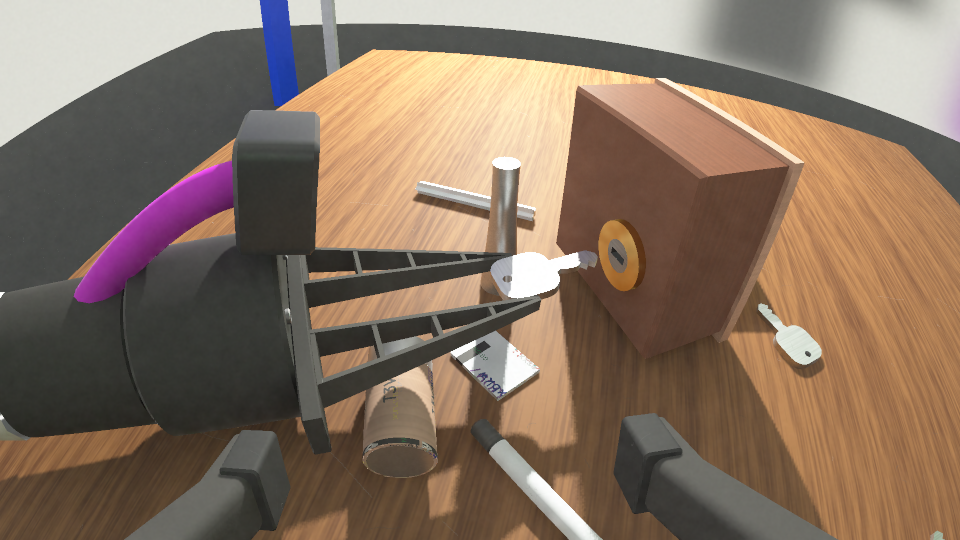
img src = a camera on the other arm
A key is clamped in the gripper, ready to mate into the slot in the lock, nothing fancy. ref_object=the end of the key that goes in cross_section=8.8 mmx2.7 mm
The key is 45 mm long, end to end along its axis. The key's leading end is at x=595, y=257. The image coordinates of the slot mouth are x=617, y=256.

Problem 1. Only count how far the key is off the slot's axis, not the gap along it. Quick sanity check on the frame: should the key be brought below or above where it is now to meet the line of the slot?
Below
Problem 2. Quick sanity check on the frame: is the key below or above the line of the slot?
Above
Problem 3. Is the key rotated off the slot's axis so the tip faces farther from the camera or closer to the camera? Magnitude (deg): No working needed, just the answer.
Closer, 3.0°
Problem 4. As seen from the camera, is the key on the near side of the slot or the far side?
far
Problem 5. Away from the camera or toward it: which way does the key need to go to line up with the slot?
toward
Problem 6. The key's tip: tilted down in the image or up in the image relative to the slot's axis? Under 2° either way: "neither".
Up
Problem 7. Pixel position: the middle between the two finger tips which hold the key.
x=524, y=280
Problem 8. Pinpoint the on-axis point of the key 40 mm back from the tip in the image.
x=508, y=282
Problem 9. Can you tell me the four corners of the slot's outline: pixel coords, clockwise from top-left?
x=612, y=246, x=624, y=259, x=622, y=265, x=611, y=252
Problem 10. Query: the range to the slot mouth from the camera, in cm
21.0 cm
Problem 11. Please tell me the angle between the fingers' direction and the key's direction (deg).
7.4°
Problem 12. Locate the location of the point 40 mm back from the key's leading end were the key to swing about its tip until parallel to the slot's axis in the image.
x=508, y=276
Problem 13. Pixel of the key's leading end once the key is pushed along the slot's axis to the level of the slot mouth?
x=612, y=253
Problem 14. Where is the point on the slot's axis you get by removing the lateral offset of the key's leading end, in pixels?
x=600, y=259
